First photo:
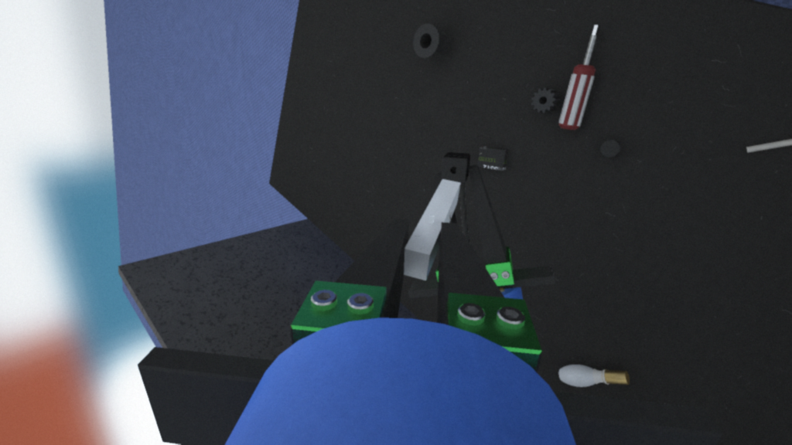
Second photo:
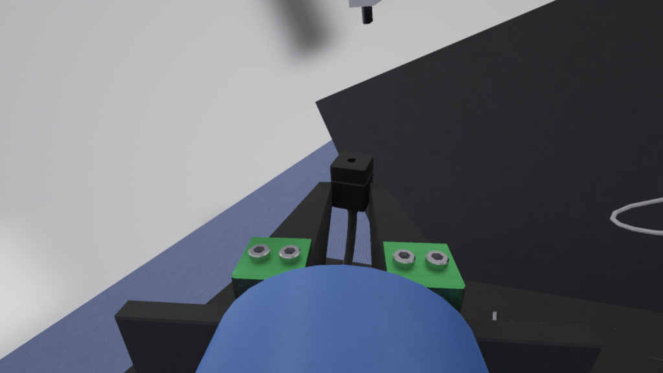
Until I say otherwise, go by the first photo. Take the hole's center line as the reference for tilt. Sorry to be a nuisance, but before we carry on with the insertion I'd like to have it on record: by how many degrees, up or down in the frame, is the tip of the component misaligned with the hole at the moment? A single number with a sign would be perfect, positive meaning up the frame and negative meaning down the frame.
+10°

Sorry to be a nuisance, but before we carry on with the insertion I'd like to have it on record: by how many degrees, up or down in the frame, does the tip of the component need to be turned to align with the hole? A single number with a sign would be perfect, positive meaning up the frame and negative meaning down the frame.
-10°

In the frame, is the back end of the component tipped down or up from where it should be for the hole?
down

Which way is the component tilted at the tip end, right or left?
Right

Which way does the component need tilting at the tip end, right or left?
Left

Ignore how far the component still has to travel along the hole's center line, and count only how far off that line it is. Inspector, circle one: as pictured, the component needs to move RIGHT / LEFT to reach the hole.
Left

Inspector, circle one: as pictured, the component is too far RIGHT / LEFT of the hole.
Right

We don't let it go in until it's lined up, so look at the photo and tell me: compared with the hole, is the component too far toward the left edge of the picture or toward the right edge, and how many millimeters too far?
Toward the right edge, 6.5 mm

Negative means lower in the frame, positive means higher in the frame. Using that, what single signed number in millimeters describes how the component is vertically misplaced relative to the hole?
+3.3 mm

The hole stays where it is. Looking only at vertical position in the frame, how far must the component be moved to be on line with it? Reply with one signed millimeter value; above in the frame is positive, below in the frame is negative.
-3.3 mm

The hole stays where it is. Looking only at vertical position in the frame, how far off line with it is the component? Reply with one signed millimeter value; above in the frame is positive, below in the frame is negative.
+3.3 mm
